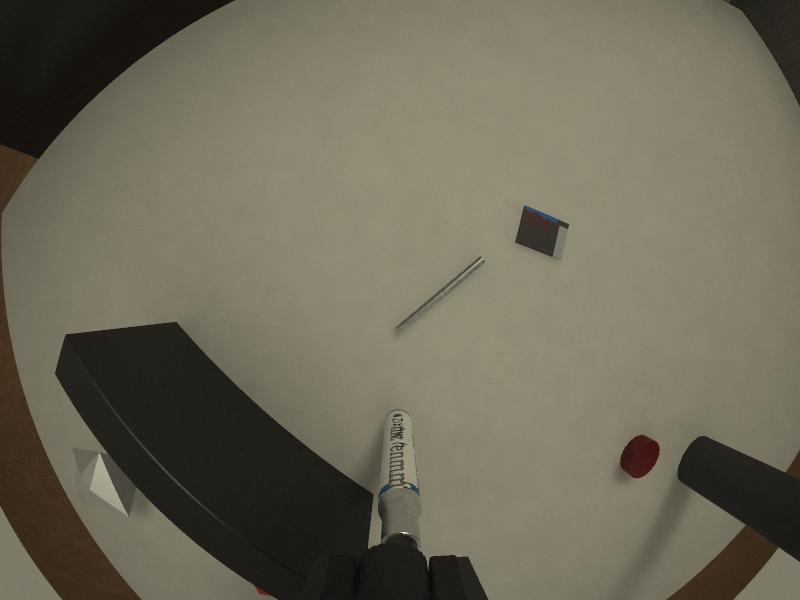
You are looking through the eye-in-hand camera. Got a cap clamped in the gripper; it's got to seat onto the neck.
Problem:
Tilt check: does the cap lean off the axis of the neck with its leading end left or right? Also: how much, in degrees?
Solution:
1 deg left
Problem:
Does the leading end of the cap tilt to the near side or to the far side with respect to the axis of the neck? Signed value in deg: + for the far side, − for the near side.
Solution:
1
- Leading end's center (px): (392, 564)
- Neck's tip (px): (400, 546)
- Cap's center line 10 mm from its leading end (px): (393, 591)
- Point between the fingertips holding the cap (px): (393, 575)
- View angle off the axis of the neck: 44 deg
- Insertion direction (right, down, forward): [-0.01, -0.01, 1.00]
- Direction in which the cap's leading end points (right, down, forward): [-0.03, 0.01, 1.00]
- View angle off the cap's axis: 47 deg
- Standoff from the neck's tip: 0.0095 m
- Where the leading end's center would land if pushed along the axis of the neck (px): (392, 542)
